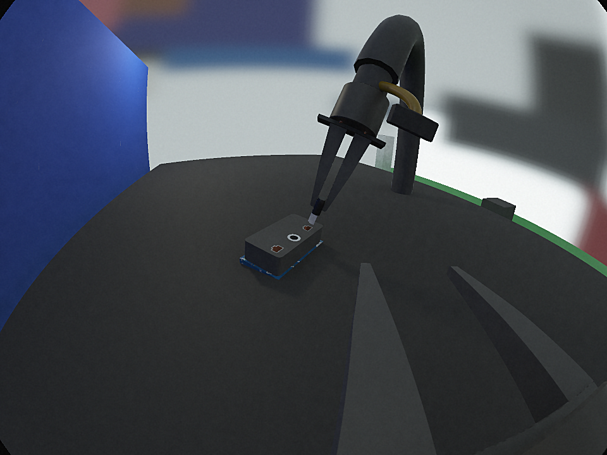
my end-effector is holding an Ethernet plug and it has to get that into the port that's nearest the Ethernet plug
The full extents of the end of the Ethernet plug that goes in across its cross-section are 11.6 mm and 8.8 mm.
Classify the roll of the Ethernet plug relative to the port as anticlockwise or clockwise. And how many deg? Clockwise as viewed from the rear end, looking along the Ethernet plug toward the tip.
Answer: Hard to tell from this view: somewhere between 8° clockwise and 47° anticlockwise. A closer look or another angle would help.
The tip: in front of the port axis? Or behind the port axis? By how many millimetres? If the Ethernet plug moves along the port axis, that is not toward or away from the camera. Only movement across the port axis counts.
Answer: Unclear from this view: somewhere between 2 mm in front and 10 mm behind. A closer look or another angle would help.
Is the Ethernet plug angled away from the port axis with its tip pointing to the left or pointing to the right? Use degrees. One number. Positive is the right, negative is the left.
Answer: -12
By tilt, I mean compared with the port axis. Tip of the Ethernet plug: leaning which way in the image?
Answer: Left
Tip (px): [311, 222]
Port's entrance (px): [307, 228]
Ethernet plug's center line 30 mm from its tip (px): [320, 203]
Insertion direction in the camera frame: [-0.15, 0.87, 0.47]
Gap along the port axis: 8 mm
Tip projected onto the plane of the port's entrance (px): [310, 227]
